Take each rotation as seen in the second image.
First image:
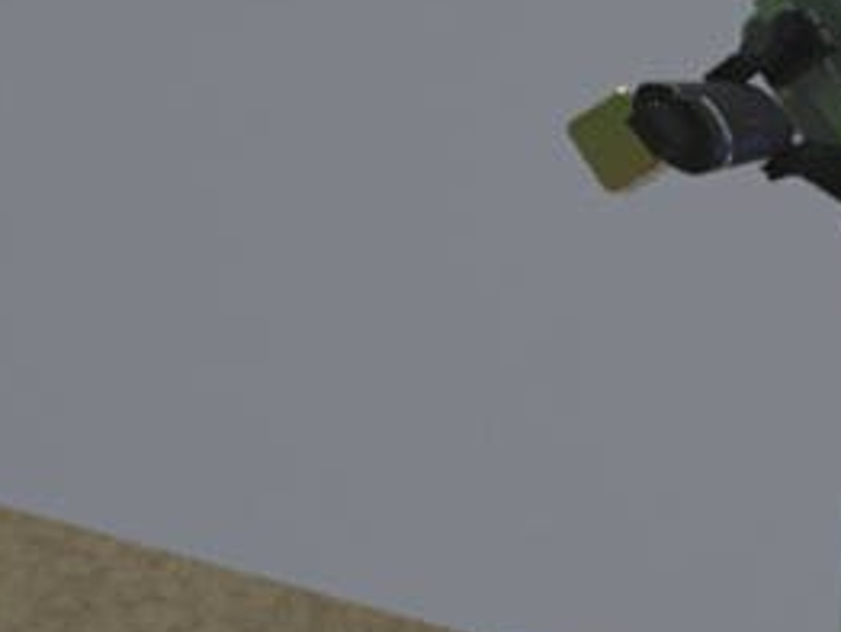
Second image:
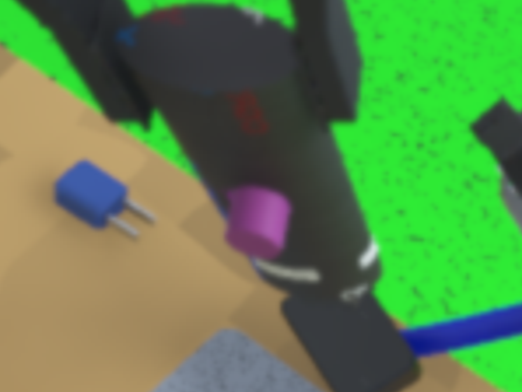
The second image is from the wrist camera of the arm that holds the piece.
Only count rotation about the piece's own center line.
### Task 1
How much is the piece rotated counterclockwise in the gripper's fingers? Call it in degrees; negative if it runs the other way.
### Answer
-5.4

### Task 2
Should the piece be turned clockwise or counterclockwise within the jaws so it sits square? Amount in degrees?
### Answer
Counterclockwise, 5.4°
